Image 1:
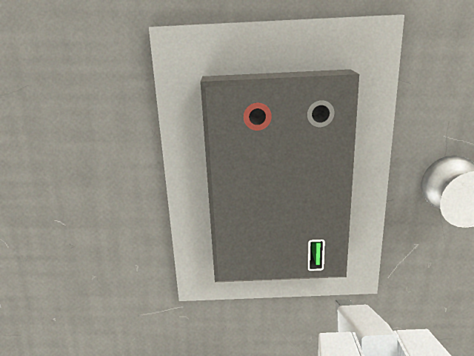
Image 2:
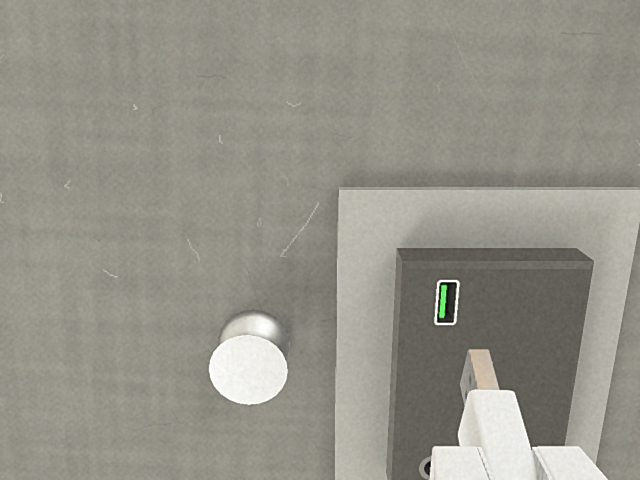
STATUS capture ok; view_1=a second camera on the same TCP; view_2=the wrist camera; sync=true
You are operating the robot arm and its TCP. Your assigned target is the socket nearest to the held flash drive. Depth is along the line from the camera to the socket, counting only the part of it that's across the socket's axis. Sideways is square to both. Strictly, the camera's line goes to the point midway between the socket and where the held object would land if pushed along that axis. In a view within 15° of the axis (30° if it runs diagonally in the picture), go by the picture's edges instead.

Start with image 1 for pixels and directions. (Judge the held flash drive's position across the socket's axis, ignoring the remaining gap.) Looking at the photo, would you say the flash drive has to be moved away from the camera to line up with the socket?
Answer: No
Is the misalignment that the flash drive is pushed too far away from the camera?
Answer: Yes
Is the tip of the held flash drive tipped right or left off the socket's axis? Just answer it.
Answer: Left
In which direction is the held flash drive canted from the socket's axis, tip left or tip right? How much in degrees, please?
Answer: Left, 8 degrees
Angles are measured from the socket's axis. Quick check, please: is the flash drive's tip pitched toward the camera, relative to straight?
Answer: No
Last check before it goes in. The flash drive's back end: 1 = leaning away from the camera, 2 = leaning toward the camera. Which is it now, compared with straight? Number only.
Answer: 2
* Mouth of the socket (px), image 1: x=316, y=255
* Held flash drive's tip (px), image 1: x=342, y=318
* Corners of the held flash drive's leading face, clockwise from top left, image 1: x=334, y=299, x=349, y=298, x=350, y=336, x=336, y=337
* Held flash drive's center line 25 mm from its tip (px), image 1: x=368, y=350
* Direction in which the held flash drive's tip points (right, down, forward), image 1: [-0.01, -0.04, 1.00]
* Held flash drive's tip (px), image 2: x=473, y=366
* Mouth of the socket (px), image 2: x=446, y=302
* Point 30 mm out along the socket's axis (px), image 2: x=474, y=354
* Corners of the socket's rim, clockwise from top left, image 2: x=439, y=282, x=457, y=282, x=453, y=322, x=436, y=322
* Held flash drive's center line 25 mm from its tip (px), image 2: x=498, y=470
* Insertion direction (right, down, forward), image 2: [0.00, -0.32, 0.95]
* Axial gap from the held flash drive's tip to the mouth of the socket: 36.6 mm
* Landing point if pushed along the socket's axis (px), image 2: x=440, y=301
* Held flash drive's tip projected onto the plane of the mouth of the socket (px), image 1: x=320, y=256
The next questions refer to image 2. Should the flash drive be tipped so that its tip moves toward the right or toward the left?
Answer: Its tip should move toward the left.
